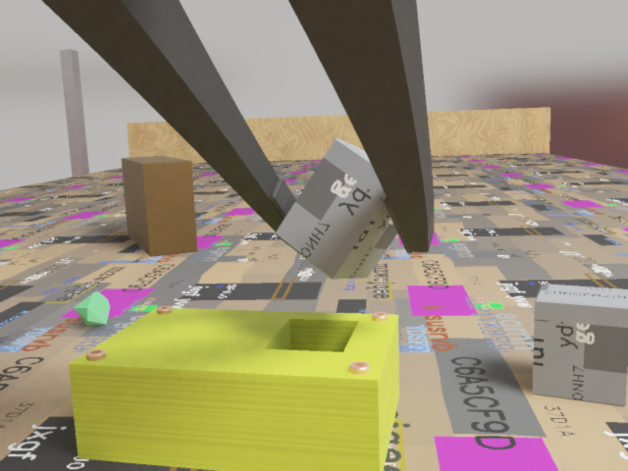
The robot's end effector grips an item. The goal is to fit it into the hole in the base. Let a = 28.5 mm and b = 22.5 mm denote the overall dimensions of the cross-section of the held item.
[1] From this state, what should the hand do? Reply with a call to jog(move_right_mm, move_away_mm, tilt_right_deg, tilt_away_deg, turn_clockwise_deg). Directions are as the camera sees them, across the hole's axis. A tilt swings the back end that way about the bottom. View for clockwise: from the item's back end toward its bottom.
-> jog(-3.4, -0.9, -34, 4, -16)

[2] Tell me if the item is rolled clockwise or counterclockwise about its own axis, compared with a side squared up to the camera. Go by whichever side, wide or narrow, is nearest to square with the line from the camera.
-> Clockwise

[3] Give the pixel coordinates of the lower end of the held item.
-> [322, 257]

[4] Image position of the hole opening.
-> [314, 334]

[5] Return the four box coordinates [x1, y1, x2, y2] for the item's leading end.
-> [276, 236, 364, 279]

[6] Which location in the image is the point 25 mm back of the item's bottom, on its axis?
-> [367, 189]

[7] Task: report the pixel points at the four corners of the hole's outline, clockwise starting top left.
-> [289, 318], [358, 320], [343, 352], [264, 349]

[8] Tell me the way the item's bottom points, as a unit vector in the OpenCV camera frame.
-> [-0.53, 0.82, 0.20]

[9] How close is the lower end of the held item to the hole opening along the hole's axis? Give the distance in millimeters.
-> 23.9 mm

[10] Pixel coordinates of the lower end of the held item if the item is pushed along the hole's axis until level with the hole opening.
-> [325, 332]

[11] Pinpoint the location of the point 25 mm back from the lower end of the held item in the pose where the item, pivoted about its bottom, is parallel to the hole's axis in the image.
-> [319, 176]
